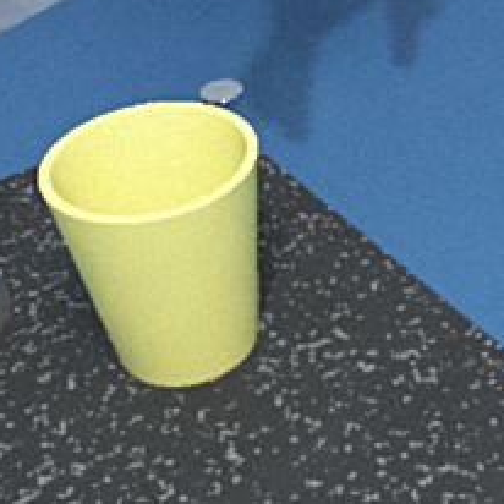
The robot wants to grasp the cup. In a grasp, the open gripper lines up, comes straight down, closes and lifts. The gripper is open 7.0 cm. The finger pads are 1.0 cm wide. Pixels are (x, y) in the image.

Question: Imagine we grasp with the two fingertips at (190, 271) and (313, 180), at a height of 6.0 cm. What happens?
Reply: A finger hits the cup on the way in.
